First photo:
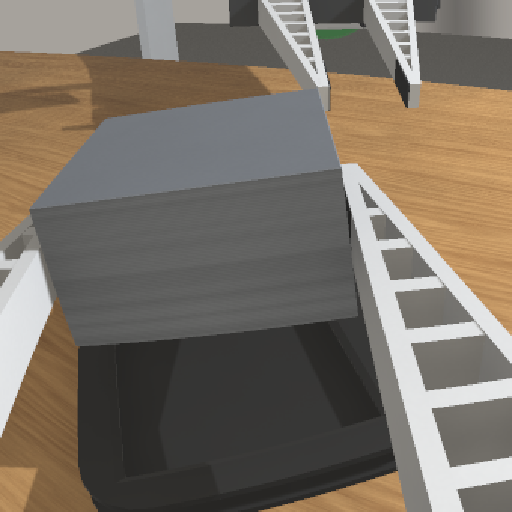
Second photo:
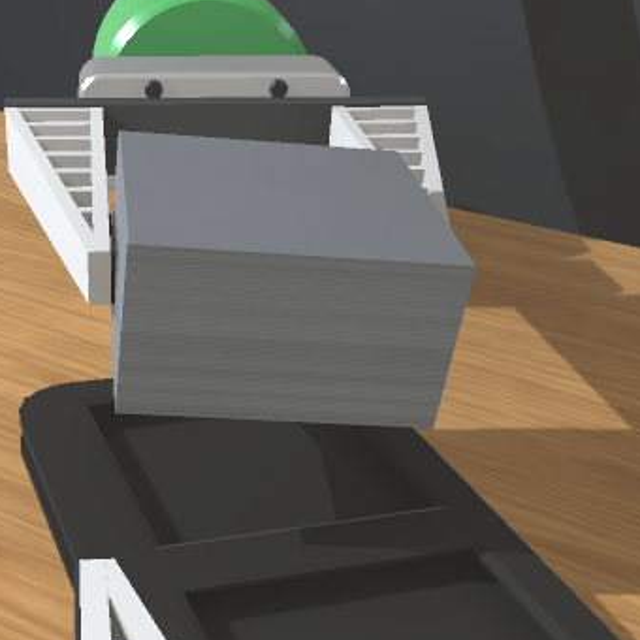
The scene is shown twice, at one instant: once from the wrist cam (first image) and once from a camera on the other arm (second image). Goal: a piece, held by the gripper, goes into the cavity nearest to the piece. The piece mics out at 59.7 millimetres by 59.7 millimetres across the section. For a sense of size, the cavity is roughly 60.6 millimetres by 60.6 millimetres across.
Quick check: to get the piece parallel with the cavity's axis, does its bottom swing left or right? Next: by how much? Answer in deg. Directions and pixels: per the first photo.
2° left

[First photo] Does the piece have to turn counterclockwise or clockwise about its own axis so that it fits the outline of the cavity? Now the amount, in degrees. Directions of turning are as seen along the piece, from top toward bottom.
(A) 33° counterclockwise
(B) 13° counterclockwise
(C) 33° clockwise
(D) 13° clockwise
B

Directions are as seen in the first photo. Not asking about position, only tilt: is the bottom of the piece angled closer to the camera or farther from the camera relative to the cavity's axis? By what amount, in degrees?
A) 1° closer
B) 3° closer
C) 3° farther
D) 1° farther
B

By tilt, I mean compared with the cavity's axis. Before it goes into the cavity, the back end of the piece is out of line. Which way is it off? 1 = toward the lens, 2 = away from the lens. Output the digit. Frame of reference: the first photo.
2

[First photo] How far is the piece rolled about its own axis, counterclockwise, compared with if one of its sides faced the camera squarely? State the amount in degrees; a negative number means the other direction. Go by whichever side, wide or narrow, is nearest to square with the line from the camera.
-10

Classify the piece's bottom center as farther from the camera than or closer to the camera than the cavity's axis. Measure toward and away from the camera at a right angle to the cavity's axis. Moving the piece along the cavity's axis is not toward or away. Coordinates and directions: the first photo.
Farther

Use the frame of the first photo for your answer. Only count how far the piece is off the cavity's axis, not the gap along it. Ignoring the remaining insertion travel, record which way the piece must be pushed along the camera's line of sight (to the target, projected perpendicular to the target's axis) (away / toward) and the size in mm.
Toward, 5.6 mm
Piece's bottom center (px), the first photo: (221, 263)
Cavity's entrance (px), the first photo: (229, 364)
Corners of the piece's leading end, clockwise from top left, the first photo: (130, 224), (331, 198), (358, 317), (76, 347)
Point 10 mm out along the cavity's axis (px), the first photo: (223, 335)
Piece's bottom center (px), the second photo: (256, 346)
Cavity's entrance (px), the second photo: (251, 449)
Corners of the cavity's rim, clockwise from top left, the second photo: (87, 401), (321, 376), (436, 503), (160, 542)
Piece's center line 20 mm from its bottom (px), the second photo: (270, 254)
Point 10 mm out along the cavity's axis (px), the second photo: (254, 409)
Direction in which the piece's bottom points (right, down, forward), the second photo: [-0.09, 0.81, 0.59]
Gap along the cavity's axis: 0.0278 m
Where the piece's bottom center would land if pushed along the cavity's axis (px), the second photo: (246, 462)
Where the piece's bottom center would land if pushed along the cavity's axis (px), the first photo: (237, 349)

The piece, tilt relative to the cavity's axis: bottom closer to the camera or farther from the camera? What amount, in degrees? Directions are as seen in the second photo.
2° farther

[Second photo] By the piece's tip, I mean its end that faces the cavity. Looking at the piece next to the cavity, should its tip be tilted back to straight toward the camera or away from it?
Its tip should be tilted back toward the camera.
